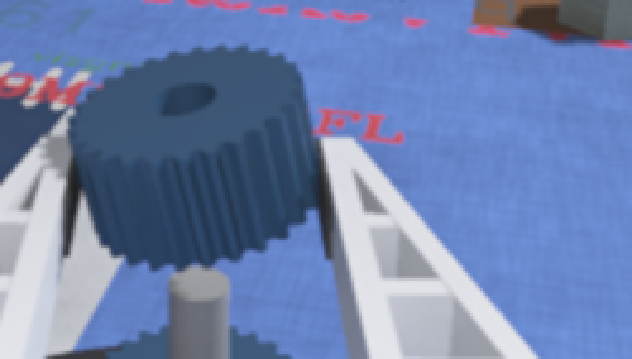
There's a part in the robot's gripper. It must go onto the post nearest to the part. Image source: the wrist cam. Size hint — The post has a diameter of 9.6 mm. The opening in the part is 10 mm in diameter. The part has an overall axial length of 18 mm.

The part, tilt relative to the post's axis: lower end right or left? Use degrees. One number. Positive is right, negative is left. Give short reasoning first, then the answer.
Lower end at (208, 201)
10 mm back along its center line: (194, 144)
If it were straight, that would be at (209, 142)
The difference has a component of 14.7 px left
At about 6.73 px/mm, that's 14.7 / 6.73 = 2.2 mm
Its back end leans asin(2.2 / 10) = 13° that way, so its lower end points right
=> 13
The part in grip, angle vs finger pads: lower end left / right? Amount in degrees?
Right, 13 degrees
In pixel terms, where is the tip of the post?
(198, 283)
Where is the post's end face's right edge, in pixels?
(229, 284)
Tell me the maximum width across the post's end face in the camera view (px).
62 px
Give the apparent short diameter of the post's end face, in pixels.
35 px
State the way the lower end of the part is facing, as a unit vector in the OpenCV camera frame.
[0.21, 0.91, 0.36]
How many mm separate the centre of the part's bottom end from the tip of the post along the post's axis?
14.4 mm
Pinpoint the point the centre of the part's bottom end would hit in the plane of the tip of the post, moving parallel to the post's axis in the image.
(207, 283)
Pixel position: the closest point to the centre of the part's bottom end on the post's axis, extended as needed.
(199, 201)
